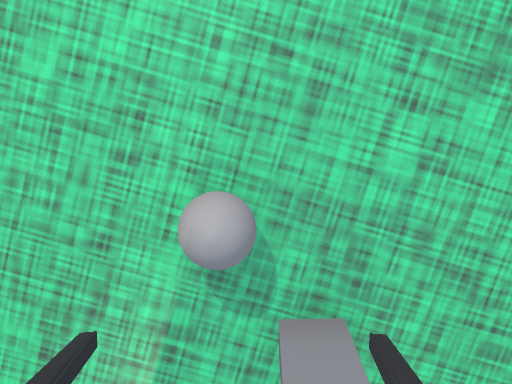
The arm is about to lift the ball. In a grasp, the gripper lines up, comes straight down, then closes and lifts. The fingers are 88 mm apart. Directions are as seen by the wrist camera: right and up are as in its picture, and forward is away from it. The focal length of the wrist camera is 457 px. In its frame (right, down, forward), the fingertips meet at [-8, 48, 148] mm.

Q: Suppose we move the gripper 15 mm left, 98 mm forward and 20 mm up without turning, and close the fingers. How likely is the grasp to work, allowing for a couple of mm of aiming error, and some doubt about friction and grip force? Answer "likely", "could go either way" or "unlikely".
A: unlikely

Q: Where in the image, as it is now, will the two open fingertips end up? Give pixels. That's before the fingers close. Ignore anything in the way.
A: [132, 244] and [296, 244]

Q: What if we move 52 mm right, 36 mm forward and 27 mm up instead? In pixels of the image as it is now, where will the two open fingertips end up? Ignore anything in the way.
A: [256, 244] and [476, 244]

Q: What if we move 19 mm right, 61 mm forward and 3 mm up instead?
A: [184, 290] and [377, 291]
